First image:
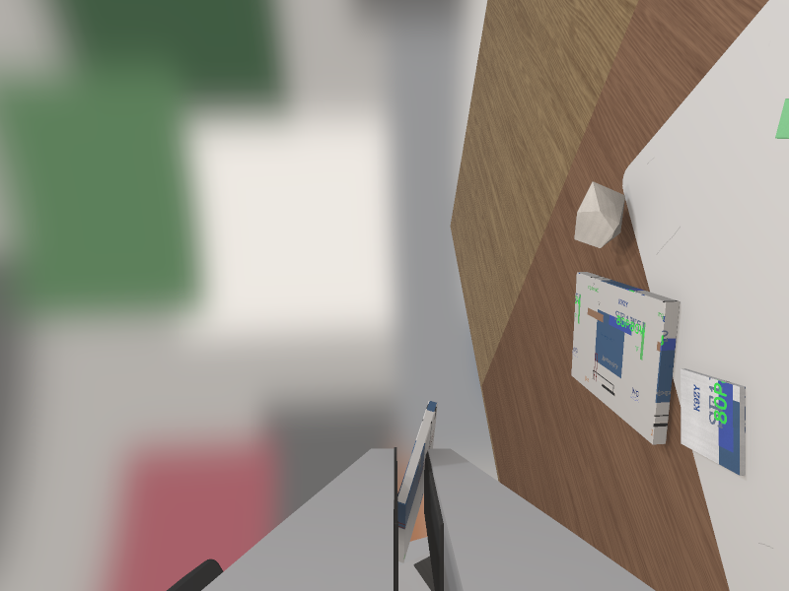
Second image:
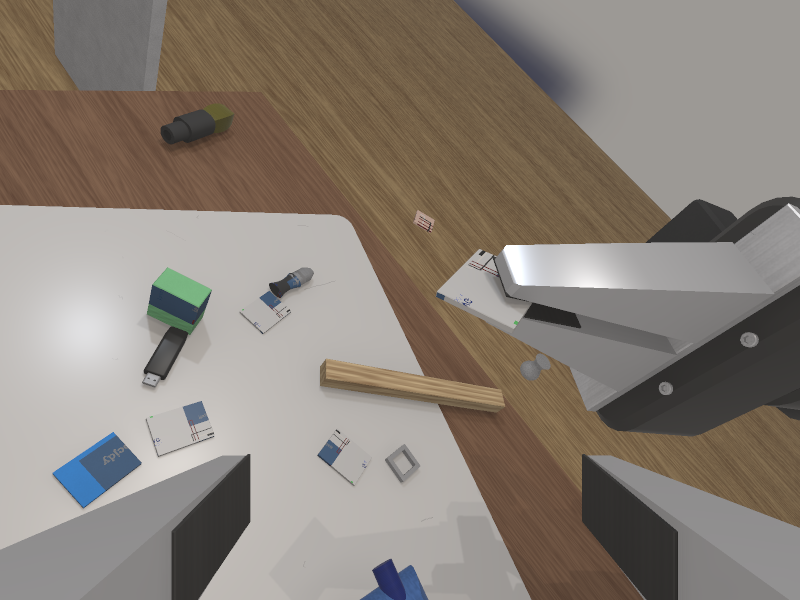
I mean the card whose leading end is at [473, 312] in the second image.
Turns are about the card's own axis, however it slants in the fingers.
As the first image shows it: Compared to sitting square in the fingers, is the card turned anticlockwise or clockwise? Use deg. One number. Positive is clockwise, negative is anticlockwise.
18
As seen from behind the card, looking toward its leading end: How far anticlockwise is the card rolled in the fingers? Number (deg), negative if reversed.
-18
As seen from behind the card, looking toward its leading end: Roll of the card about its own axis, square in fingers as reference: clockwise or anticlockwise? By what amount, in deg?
clockwise, 18°
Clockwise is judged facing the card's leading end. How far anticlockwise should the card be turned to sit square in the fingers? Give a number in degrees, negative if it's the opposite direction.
-18
